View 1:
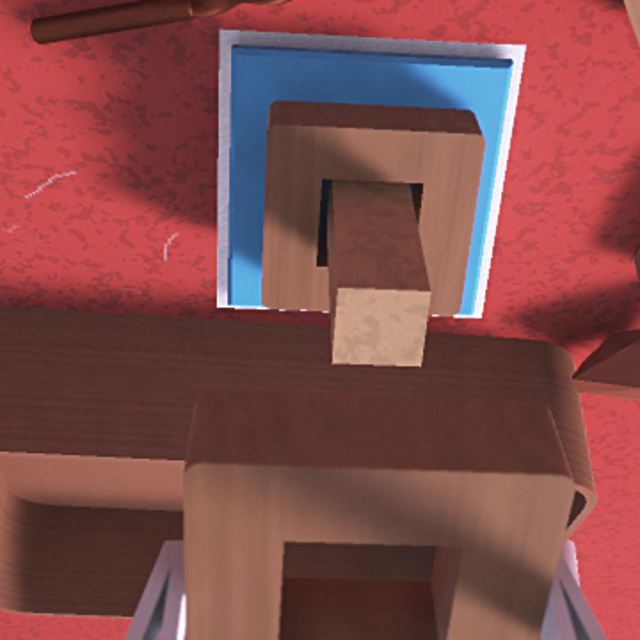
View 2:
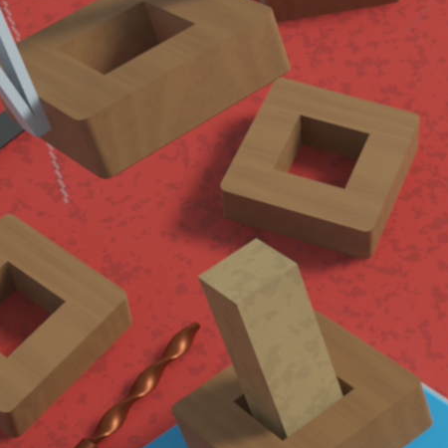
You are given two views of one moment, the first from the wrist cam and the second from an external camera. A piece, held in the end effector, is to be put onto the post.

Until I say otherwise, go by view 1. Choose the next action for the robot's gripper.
Move the piece 4.8 mm right and 2.6 mm farther from the camera. Then guide it straight on.
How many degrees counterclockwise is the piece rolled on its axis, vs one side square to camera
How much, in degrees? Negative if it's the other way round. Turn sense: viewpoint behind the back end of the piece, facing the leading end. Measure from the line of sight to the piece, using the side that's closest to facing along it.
-7
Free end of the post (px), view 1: [380, 328]
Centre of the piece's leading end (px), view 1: [361, 524]
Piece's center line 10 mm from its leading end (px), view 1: [365, 595]
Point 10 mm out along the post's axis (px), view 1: [385, 368]
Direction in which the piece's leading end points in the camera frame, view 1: [-0.02, -0.48, 0.88]
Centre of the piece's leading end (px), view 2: [146, 93]
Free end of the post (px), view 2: [246, 270]
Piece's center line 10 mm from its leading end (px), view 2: [127, 43]
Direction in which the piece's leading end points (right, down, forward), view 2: [0.25, 0.82, 0.52]
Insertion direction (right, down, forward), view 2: [0.25, 0.82, 0.52]
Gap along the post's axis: 41.5 mm
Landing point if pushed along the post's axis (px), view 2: [219, 281]
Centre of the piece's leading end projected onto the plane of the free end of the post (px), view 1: [347, 316]
